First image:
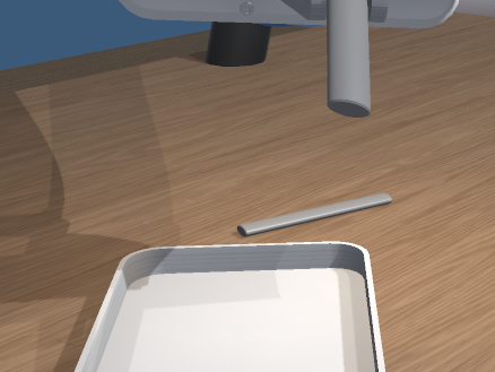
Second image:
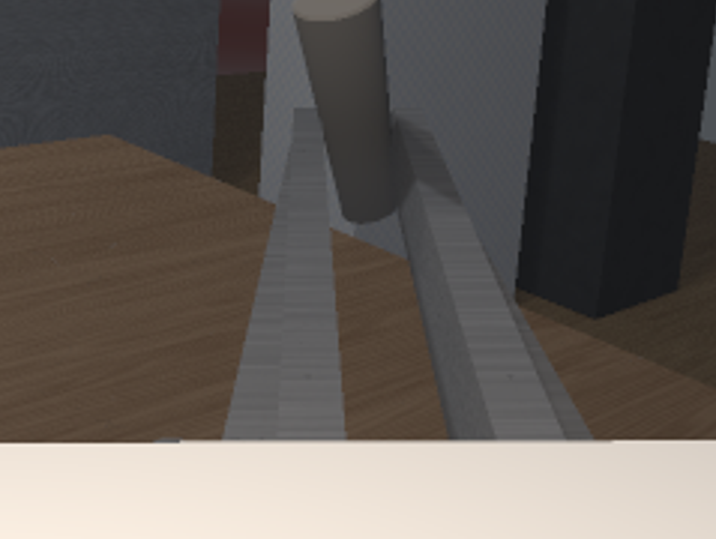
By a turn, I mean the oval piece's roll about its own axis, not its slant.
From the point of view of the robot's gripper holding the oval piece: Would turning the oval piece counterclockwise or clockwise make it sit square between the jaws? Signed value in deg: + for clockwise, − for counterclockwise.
12

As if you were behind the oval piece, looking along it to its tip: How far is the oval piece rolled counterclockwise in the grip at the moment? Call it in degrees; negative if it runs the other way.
12

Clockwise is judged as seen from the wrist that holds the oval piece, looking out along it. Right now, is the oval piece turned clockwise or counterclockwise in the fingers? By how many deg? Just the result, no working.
counterclockwise, 12 degrees

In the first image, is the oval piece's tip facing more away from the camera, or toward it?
toward
